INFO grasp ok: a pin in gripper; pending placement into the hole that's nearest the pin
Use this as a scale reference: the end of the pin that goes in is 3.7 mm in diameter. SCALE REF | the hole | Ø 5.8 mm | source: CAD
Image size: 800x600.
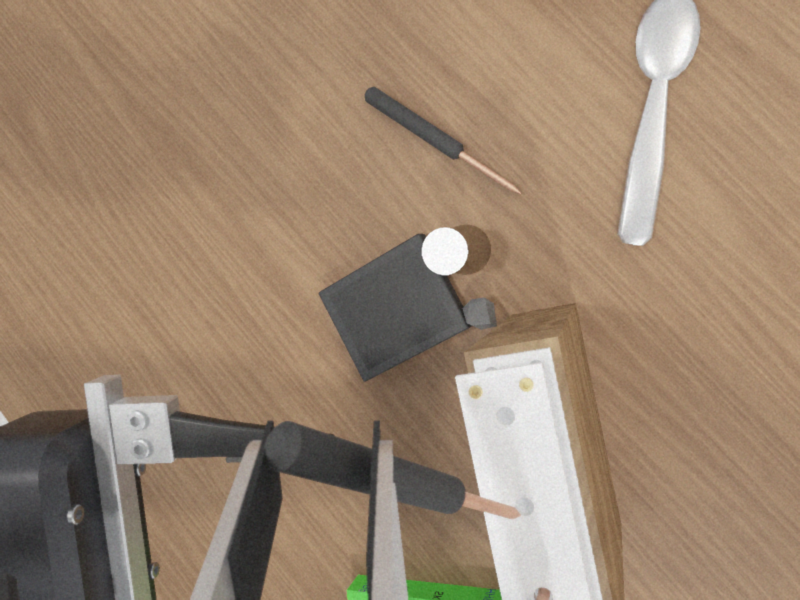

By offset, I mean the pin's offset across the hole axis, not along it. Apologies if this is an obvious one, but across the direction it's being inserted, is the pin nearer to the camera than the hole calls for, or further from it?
further
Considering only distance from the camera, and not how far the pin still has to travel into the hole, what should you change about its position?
Move it closer to the camera
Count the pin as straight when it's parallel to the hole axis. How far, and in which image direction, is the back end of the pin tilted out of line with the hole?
26° to the left
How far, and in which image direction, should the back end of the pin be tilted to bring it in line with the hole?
26° to the right
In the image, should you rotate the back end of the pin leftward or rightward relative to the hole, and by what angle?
Rightward, 26°
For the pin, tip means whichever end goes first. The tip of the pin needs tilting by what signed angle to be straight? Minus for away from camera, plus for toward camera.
+22°
